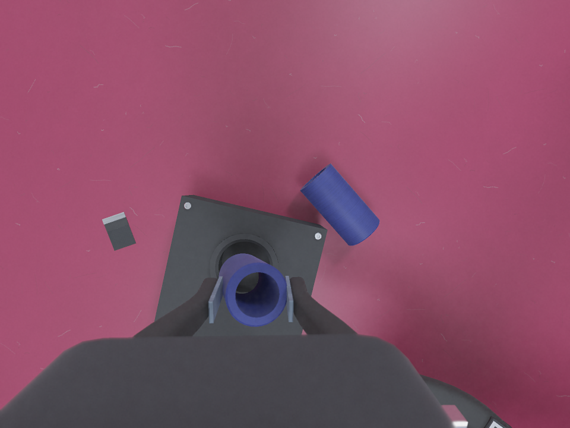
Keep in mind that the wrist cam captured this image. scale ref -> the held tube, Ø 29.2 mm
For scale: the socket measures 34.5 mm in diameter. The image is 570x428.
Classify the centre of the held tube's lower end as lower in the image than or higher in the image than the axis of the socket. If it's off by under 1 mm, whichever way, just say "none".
lower
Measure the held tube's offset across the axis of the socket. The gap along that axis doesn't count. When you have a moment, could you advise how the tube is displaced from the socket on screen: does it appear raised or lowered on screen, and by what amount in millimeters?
Lowered, 2.6 mm
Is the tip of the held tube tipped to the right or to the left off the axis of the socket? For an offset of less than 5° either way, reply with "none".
left
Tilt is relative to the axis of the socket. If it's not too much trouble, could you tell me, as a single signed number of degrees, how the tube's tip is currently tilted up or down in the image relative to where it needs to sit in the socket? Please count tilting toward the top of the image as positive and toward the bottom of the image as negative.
-7°
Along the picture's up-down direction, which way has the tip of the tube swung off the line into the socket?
Downward
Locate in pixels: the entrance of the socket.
(244, 267)
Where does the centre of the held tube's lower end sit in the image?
(242, 277)
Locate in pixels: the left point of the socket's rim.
(218, 268)
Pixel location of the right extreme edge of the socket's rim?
(270, 267)
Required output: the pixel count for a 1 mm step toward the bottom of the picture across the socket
1.5
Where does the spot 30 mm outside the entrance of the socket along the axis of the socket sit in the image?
(240, 280)
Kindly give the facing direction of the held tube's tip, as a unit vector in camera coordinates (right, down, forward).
[-0.24, 0.05, 0.97]
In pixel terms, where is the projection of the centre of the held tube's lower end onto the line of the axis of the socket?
(242, 272)
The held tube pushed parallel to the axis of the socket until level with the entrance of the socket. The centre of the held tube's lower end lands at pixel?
(244, 271)
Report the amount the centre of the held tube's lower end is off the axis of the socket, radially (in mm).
2.6
